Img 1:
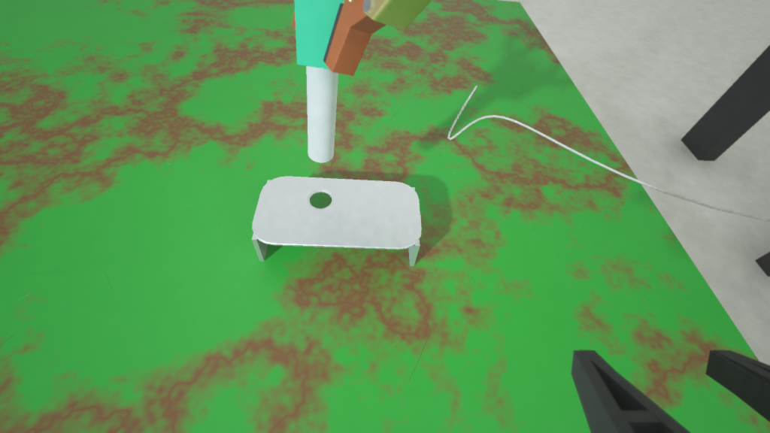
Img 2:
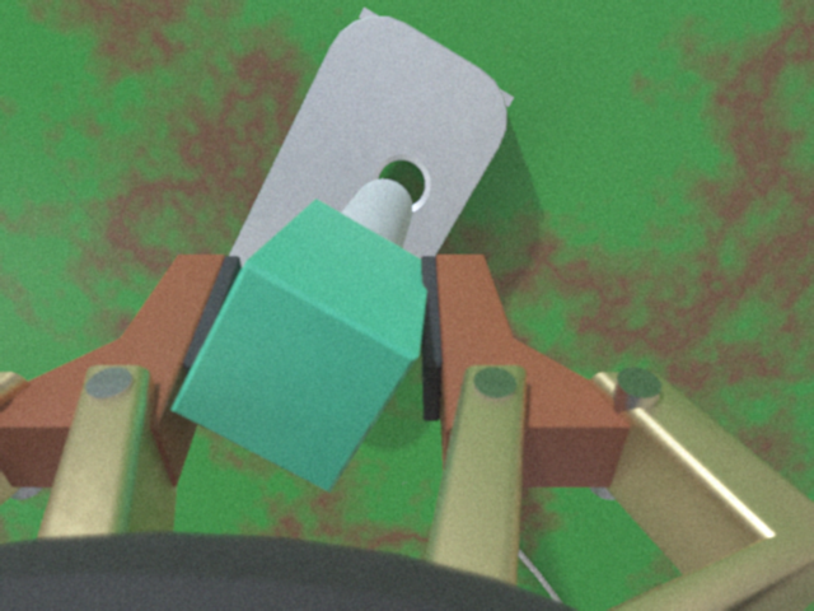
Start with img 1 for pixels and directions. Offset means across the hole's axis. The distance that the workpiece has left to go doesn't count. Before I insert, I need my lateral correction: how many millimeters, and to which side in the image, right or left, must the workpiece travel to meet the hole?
2.5 mm, left

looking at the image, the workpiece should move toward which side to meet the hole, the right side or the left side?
the left side

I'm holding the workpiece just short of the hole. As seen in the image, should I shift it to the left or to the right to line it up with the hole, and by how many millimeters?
To the left, 2.5 mm

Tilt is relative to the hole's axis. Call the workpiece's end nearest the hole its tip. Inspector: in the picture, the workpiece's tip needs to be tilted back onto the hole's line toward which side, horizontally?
Right

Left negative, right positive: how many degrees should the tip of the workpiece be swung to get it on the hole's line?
4°

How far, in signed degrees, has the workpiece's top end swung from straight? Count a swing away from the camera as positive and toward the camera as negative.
-2°

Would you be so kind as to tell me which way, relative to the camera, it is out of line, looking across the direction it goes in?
Toward the camera

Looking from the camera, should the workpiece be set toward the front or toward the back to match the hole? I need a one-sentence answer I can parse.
It should be set toward the back.

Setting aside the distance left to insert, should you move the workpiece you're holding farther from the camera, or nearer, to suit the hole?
Farther
